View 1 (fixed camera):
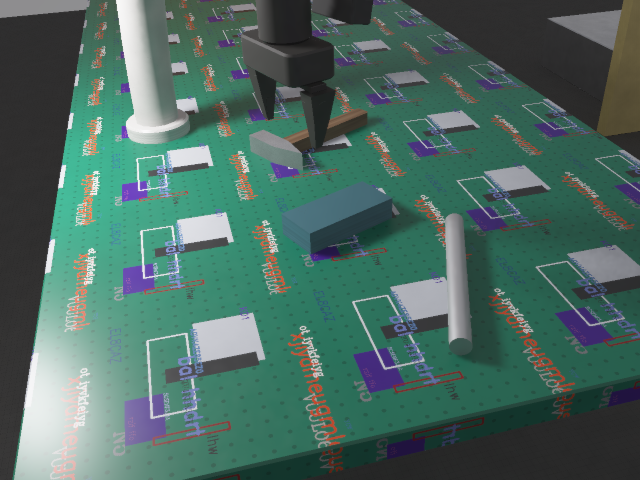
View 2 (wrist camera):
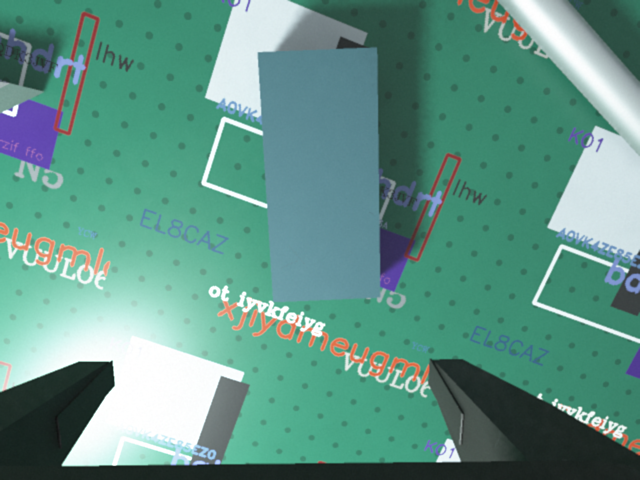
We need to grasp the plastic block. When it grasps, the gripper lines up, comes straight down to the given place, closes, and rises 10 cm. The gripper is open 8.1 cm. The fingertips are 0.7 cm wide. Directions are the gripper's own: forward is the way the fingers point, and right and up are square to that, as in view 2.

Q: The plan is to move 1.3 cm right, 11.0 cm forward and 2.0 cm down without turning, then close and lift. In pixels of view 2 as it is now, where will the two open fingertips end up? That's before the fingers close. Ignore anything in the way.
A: (239, 303) and (394, 303)

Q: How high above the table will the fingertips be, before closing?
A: 1.0 cm

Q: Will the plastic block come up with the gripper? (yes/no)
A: no

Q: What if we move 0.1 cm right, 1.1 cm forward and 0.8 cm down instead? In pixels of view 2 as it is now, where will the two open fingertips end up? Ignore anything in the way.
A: (137, 380) and (419, 379)

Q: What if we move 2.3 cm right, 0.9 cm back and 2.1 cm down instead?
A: (198, 471) and (525, 468)

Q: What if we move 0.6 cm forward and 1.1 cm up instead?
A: (121, 325) and (424, 323)

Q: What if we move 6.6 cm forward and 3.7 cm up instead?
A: (182, 202) and (388, 202)
